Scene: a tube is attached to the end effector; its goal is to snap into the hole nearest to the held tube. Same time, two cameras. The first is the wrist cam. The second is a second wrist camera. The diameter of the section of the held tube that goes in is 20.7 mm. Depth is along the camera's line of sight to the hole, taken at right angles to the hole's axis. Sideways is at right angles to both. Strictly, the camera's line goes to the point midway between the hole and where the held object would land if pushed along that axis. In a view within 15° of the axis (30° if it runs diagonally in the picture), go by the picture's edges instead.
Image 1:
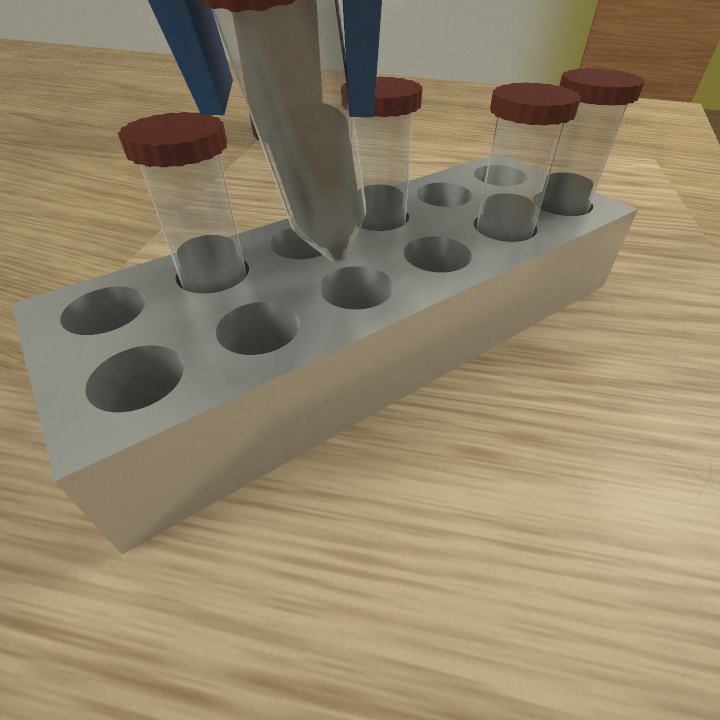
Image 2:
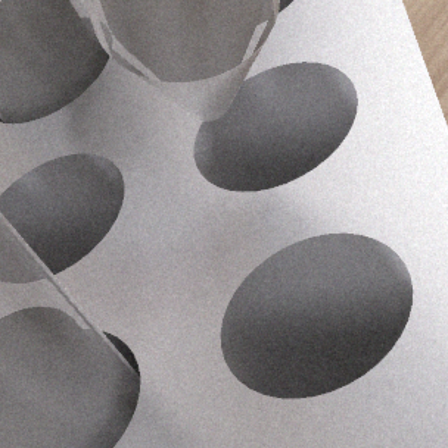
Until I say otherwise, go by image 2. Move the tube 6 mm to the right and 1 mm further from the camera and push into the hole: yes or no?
No. Swing the tube's rear end 10 degrees to the left and 20 degrees further from the camera, pivoting on its tip. Then make that move, and guide it straight in.
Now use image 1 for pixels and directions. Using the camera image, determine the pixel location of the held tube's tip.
(338,256)
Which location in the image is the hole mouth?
(356,286)
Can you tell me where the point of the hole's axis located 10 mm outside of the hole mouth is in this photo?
(355,258)
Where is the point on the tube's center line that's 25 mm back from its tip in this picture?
(322,194)
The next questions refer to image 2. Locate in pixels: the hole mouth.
(274,124)
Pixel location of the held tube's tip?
(208,103)
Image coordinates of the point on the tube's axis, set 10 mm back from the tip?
(196,52)
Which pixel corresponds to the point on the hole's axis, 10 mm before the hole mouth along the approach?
(244,66)
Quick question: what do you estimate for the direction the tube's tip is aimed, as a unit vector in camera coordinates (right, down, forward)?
[0.06, 0.33, 0.94]
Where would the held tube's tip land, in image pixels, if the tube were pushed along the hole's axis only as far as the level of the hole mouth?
(236,153)
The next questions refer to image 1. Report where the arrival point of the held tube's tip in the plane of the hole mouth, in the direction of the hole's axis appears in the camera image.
(339,280)
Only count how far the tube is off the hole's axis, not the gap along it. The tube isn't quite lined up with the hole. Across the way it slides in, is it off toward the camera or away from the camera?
away
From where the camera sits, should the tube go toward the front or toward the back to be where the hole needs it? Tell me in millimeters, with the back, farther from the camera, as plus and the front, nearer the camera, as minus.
-3 mm
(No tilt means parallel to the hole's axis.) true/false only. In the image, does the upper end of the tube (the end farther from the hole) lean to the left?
true
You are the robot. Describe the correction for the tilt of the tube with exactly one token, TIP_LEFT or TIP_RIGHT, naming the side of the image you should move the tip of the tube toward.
TIP_LEFT
